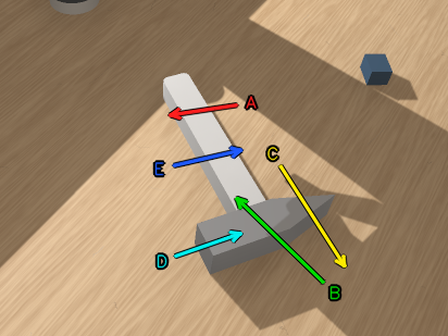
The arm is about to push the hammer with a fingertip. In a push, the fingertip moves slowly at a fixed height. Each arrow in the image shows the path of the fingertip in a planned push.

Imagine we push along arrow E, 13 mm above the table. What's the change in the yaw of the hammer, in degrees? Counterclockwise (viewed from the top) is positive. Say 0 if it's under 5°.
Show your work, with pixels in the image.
The push goes from (174, 165) to (240, 150).
In the image, it goes mostly right.
The center of mass is at (251, 222).
The push's line passes above the center of mass.
Pushing right, above the center of mass, turns it clockwise.
Answer: -28
